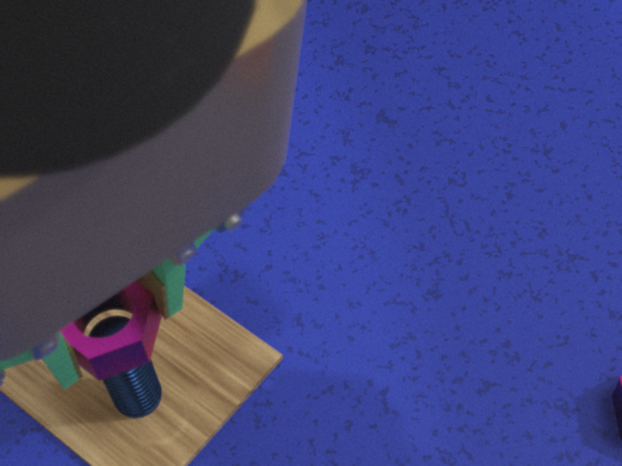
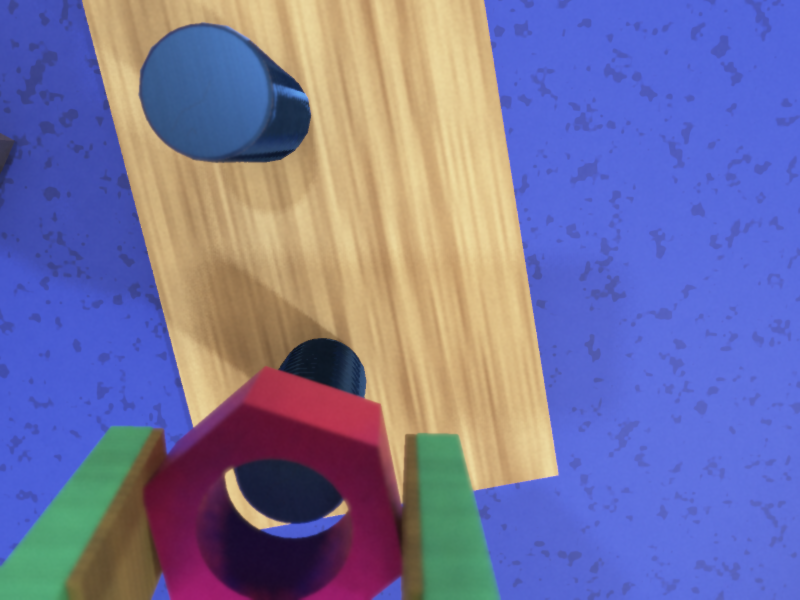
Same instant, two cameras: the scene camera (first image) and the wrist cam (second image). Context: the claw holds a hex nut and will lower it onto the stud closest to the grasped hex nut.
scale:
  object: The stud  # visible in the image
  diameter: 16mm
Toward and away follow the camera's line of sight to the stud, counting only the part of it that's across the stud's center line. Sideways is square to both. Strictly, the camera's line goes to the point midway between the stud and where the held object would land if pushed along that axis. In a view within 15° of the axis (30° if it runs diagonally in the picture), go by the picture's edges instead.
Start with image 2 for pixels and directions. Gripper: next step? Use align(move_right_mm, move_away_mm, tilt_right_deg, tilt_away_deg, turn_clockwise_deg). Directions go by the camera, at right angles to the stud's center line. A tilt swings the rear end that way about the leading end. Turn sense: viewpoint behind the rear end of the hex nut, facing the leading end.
align(0.0, 0.0, 0, 0, 0)
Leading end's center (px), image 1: (112, 334)
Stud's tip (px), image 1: (113, 337)
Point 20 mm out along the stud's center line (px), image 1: (99, 302)
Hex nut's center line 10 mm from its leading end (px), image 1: (105, 317)
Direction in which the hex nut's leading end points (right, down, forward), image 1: [0.04, 0.56, 0.83]
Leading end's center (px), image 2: (291, 476)
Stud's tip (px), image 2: (293, 470)
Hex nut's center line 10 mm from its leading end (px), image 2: (279, 515)
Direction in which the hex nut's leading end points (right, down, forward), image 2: [-0.01, -0.19, 0.98]
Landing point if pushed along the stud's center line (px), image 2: (293, 470)
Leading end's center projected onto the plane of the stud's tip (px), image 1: (113, 337)
